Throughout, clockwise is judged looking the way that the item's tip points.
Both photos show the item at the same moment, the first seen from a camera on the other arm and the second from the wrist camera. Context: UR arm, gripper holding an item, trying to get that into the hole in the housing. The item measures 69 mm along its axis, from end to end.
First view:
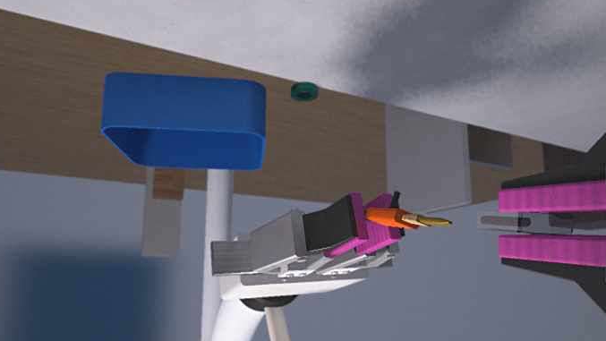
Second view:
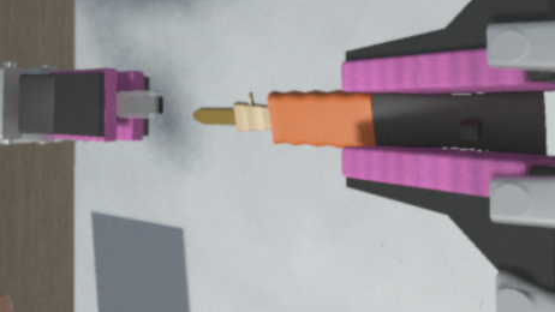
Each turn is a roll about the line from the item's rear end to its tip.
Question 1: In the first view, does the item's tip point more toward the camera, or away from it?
toward

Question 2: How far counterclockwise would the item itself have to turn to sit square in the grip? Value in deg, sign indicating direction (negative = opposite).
-17

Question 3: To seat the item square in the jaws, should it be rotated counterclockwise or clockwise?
clockwise
